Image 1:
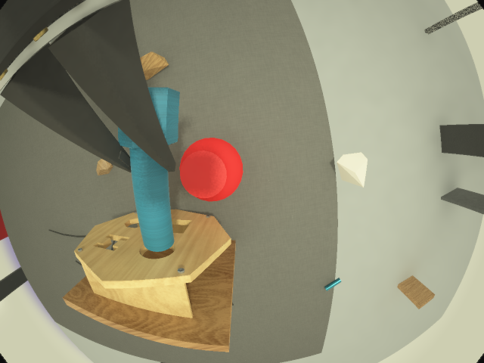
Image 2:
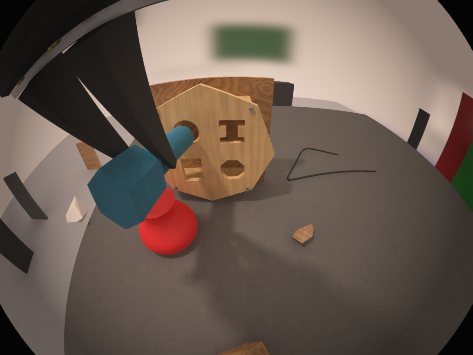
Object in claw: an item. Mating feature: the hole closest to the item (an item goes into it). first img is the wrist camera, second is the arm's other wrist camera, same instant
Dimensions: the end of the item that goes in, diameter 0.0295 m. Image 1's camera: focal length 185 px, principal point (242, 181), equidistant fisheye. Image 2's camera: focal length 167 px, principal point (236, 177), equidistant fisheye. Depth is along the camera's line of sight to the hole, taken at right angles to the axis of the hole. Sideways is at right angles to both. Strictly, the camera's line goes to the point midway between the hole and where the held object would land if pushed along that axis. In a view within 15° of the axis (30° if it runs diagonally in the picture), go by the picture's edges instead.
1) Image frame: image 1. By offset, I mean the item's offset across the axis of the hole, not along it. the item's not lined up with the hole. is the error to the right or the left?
to the right

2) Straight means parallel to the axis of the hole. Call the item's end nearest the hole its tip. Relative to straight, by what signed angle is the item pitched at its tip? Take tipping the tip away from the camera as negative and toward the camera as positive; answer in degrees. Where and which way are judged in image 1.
-11°
